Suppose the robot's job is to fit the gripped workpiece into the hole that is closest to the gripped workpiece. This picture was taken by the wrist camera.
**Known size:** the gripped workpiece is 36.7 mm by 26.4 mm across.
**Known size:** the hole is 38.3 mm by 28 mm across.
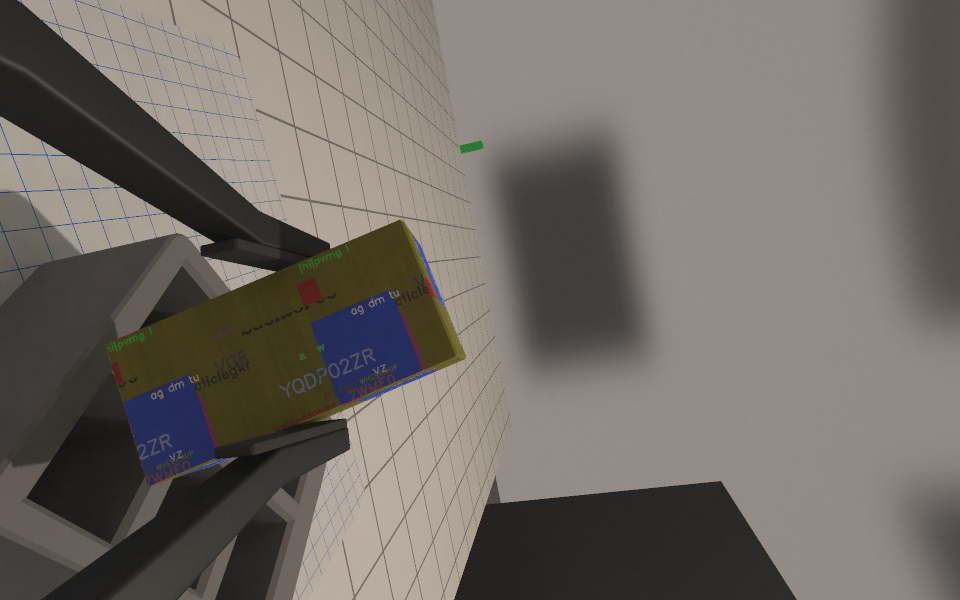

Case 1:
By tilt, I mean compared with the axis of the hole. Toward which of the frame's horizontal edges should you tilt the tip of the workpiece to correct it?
Toward the top edge

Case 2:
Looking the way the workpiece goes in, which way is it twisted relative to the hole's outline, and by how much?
Counterclockwise, 40°

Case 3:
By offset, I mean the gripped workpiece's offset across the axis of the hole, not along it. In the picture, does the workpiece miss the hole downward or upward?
It misses upward in the picture.

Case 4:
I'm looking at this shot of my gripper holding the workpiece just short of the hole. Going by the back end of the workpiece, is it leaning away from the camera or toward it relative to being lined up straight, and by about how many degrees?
Away from the camera, 9°

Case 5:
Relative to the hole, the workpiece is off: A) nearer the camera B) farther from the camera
A

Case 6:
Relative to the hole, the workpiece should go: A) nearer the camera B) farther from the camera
B

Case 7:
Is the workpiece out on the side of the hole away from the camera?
No
